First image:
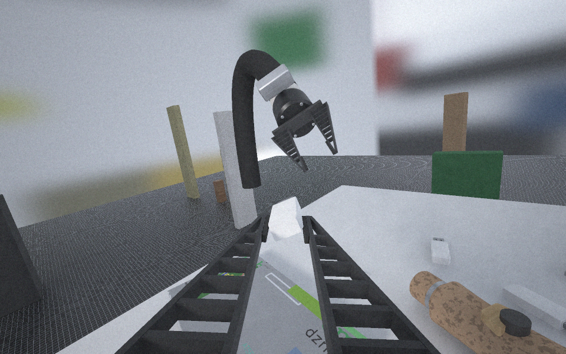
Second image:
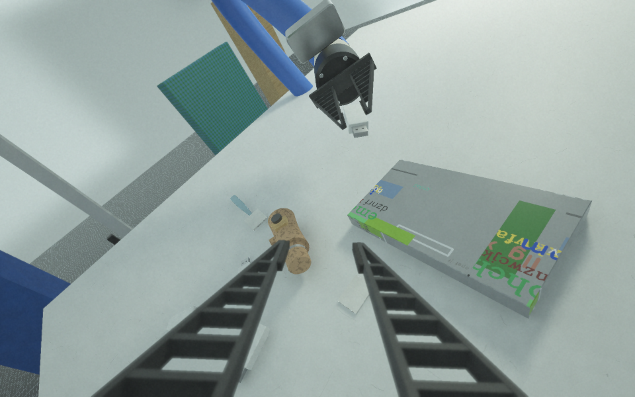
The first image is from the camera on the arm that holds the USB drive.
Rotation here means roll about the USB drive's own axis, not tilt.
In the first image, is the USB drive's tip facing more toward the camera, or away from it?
away
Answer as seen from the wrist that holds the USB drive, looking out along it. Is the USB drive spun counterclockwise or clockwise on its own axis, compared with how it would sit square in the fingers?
counterclockwise
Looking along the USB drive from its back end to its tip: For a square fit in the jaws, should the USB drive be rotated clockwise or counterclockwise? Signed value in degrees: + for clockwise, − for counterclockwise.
24.7
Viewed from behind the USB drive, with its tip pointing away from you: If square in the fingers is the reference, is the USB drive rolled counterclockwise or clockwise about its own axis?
counterclockwise
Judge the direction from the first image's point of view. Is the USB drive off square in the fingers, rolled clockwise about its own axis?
no
